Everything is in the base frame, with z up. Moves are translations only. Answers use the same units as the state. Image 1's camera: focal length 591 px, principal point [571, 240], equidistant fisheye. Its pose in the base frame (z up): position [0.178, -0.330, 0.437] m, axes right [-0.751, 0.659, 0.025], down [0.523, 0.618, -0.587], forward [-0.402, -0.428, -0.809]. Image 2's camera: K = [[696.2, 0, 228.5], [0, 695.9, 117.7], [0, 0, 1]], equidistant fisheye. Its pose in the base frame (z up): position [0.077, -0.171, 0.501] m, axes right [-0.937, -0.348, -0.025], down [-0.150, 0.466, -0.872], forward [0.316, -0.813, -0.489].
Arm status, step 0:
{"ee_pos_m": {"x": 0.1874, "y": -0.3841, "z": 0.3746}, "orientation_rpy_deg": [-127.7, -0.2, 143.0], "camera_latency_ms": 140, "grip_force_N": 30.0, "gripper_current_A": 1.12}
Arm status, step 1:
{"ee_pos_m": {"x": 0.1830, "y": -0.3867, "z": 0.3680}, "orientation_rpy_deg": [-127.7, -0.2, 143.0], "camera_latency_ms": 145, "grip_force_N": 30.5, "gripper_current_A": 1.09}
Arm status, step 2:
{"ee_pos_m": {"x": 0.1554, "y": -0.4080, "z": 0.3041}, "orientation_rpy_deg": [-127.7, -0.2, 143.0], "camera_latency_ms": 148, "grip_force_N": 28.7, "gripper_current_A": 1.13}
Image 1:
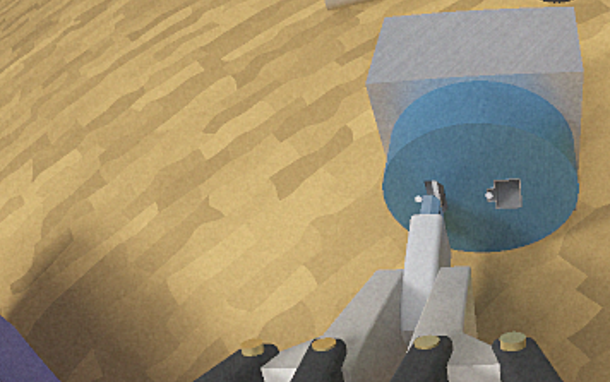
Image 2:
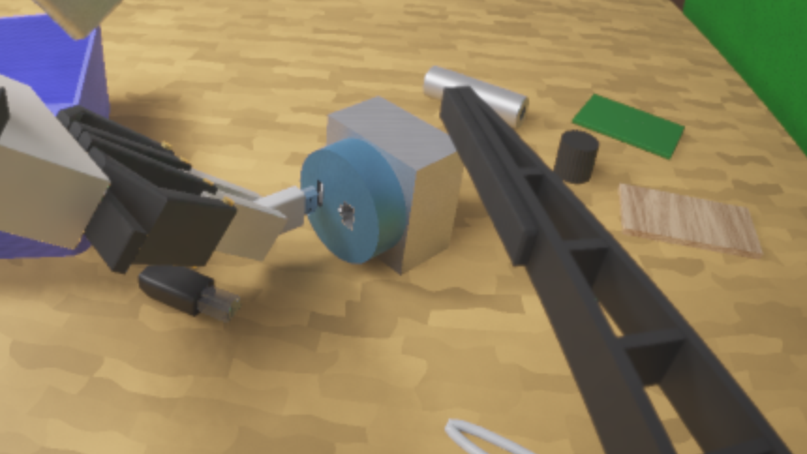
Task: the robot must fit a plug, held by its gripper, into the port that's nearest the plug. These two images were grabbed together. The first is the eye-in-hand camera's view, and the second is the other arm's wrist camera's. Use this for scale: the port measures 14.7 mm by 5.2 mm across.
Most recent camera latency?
148 ms
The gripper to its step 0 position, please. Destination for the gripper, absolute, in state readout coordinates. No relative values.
{"x": 0.1874, "y": -0.3841, "z": 0.3746}
